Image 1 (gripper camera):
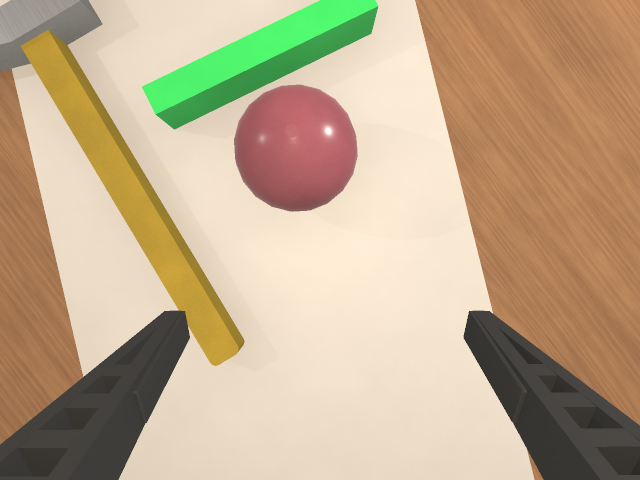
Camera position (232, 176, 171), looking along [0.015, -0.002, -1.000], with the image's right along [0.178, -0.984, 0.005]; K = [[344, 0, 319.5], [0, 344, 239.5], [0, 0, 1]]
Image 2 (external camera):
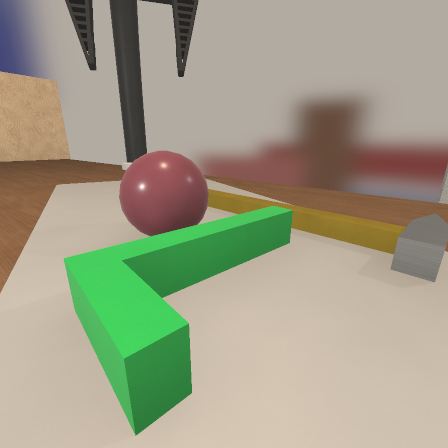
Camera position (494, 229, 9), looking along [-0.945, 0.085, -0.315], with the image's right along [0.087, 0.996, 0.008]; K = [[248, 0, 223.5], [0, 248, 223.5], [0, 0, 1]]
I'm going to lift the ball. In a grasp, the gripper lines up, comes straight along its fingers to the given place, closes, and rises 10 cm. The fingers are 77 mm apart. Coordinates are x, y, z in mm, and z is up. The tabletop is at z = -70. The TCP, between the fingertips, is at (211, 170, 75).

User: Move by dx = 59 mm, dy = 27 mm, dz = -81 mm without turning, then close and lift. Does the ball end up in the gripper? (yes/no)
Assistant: no

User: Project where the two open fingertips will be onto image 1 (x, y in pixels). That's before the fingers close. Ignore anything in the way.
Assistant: (217, 166) and (367, 166)
